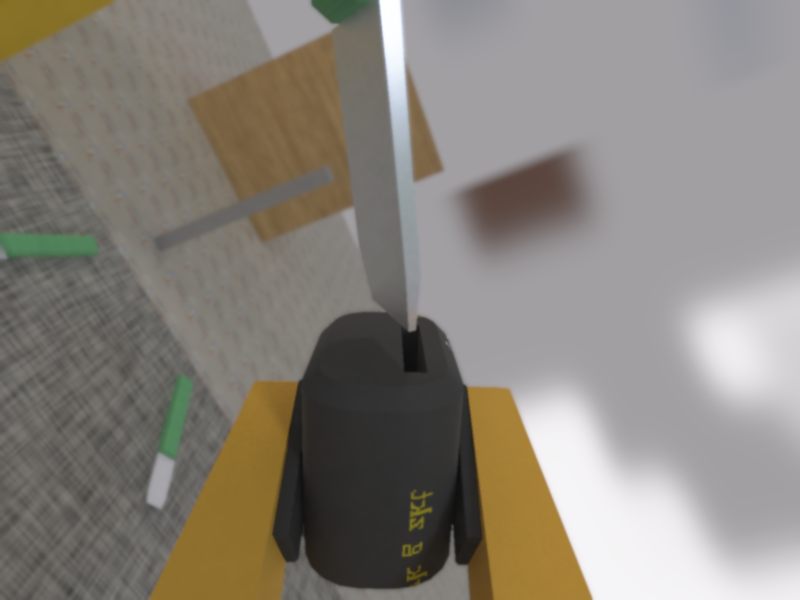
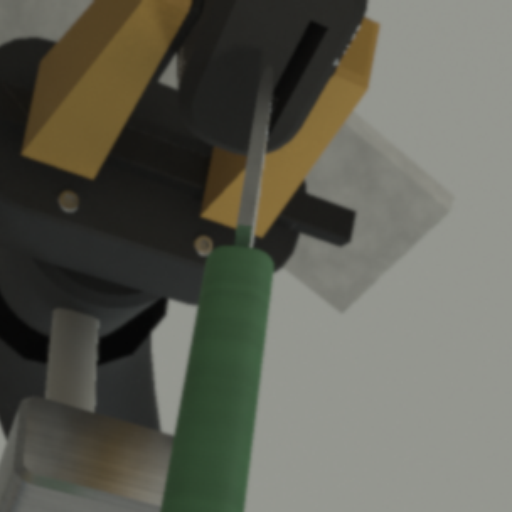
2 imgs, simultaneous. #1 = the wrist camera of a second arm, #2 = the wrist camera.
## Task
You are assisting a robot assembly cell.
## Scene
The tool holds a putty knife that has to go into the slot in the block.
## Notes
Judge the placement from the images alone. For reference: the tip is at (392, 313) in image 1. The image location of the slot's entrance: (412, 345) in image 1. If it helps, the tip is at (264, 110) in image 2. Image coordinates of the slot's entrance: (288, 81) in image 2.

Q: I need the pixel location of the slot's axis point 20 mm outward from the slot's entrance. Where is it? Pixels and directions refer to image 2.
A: (299, 159)
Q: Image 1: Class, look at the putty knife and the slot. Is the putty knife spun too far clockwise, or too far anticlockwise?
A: anticlockwise
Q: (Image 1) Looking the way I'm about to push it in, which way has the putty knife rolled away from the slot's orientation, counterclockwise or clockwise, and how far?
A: Counterclockwise, 22°.
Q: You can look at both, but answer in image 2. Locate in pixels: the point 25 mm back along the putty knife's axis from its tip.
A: (248, 217)
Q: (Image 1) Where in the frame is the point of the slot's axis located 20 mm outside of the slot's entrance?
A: (419, 212)
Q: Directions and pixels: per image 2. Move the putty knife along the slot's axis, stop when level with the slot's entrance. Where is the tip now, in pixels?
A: (262, 88)
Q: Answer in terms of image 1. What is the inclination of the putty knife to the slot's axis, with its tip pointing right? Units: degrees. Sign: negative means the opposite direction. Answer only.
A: 7
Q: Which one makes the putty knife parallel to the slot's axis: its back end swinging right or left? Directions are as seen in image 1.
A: right
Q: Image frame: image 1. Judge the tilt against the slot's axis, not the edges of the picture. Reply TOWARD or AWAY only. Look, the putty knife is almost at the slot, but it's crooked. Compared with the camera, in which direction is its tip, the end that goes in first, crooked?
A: AWAY
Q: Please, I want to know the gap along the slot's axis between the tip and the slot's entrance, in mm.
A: 6 mm
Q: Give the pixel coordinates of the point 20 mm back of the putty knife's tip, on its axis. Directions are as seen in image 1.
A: (376, 169)
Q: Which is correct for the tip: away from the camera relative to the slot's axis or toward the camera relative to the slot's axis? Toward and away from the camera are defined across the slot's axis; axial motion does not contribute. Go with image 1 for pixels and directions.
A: toward
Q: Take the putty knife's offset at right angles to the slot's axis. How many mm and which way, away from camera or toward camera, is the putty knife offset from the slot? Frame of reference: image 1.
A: 3 mm toward the camera.
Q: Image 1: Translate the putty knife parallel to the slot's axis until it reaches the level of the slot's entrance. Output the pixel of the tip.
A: (390, 351)
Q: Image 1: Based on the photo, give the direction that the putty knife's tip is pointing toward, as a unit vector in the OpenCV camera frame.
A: [0.09, 0.93, 0.36]
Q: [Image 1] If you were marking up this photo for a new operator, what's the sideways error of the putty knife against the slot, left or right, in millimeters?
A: Left, 3 mm
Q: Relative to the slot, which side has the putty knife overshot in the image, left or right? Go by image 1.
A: Left
